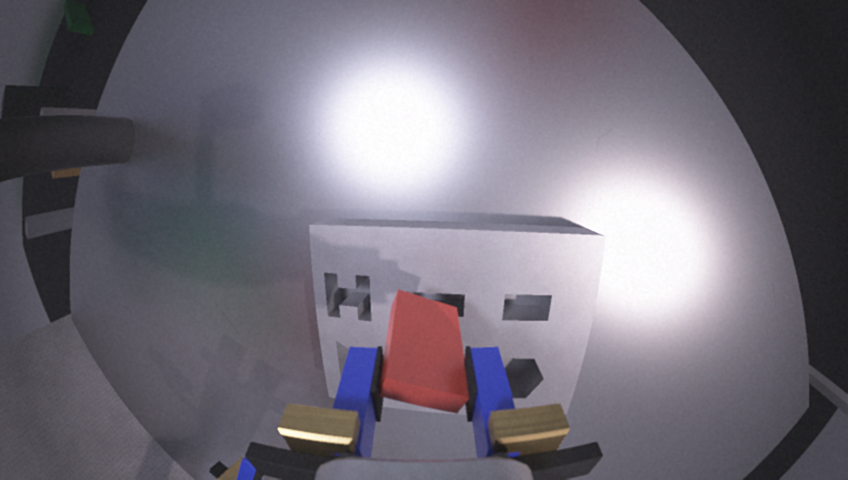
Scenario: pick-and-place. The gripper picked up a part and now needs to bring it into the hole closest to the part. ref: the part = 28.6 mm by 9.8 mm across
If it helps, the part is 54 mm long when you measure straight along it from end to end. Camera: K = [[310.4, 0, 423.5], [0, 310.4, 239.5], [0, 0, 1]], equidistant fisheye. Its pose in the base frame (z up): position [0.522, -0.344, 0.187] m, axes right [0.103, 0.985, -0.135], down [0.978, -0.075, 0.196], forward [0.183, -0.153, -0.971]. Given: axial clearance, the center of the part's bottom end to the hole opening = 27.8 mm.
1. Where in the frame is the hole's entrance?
[435, 304]
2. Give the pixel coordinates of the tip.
[424, 306]
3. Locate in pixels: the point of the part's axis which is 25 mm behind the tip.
[424, 341]
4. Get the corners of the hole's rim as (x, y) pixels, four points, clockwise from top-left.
[406, 291], [465, 294], [463, 316], [406, 313]
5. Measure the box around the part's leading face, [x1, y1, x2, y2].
[392, 289, 455, 321]
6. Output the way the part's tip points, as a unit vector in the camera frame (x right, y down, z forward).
[0.00, -0.38, 0.92]
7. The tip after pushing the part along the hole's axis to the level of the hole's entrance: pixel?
[430, 286]
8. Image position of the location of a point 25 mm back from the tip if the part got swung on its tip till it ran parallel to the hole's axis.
[415, 331]
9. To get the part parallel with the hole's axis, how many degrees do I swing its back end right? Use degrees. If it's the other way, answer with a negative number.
-10
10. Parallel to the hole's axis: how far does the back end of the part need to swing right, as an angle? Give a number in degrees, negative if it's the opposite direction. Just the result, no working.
-10
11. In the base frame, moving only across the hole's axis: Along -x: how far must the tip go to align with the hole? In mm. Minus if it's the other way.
-10.9
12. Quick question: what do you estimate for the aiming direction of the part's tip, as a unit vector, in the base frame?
[-0.20, -0.11, -0.97]
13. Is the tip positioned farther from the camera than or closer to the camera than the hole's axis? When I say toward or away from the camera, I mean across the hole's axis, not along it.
closer
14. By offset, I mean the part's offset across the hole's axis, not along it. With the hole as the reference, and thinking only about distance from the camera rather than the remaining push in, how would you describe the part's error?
Closer to the camera than the target
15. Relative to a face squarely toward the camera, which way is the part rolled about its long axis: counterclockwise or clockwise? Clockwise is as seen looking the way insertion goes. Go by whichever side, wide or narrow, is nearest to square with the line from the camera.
clockwise
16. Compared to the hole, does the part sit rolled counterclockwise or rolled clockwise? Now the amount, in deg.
21° clockwise
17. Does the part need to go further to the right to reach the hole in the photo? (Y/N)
Y
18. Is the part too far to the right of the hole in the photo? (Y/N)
N
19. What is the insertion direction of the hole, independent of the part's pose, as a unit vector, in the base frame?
[0.00, 0.00, -1.00]
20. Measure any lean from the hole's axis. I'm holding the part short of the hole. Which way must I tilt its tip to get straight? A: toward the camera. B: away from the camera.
B
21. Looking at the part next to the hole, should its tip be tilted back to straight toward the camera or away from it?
Its tip should be tilted back away from the camera.
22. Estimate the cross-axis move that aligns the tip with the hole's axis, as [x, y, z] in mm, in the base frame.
[10.9, 1.3, 0.0]
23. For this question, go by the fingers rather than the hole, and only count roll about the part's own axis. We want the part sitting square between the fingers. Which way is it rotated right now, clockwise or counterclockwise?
Right now it's rotated clockwise, by 21°.
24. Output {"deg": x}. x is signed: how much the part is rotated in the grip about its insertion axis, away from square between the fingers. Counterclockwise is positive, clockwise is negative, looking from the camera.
{"deg": -21}
